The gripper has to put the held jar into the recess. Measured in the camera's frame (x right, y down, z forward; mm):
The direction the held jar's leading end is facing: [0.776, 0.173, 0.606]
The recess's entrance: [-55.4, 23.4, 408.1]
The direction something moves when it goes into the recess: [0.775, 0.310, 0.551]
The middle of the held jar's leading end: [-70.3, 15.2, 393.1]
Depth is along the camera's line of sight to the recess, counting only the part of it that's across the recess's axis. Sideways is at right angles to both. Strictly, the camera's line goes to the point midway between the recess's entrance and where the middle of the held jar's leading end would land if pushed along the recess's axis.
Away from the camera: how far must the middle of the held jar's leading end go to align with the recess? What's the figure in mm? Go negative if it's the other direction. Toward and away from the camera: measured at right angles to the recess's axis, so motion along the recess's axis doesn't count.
3.4
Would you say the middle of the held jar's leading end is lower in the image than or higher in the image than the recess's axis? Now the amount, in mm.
1.7 mm higher
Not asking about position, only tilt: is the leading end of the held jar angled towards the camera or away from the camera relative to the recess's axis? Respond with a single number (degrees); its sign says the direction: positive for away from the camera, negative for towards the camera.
3
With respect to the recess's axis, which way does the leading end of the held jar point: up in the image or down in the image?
up
